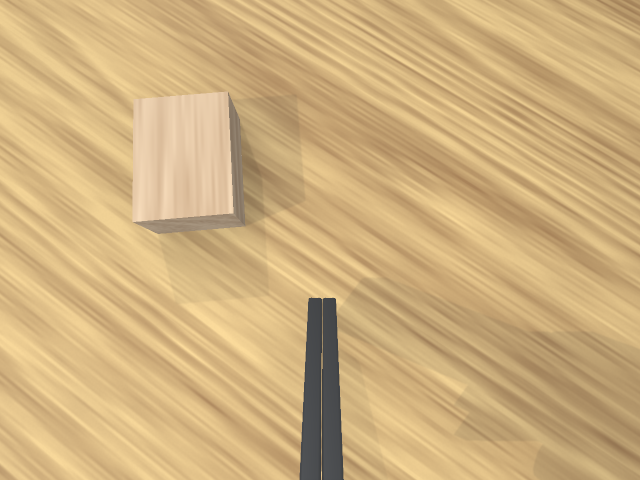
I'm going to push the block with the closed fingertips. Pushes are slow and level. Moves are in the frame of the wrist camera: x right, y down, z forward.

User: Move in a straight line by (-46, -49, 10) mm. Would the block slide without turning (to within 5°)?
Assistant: Yes.

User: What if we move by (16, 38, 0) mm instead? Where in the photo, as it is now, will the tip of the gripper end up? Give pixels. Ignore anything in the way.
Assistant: (363, 412)

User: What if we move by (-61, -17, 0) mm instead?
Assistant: (161, 270)

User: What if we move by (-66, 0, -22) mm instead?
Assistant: (117, 327)
